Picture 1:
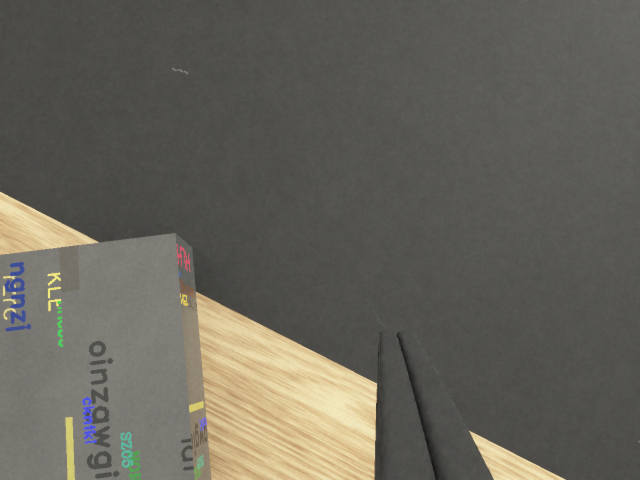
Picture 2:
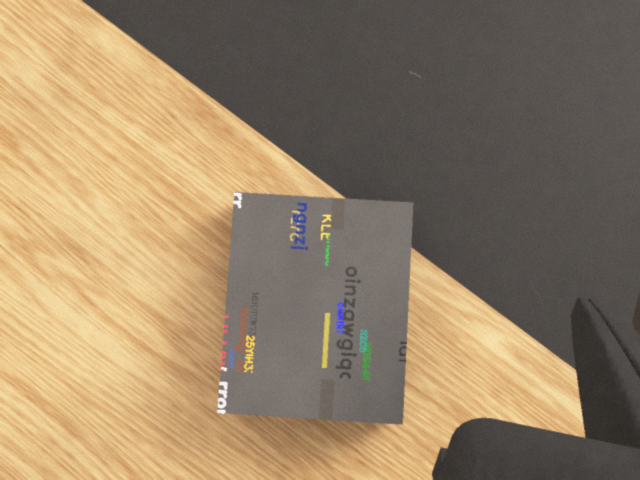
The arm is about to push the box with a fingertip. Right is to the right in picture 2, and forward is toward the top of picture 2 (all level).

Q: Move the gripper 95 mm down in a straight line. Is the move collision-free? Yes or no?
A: No
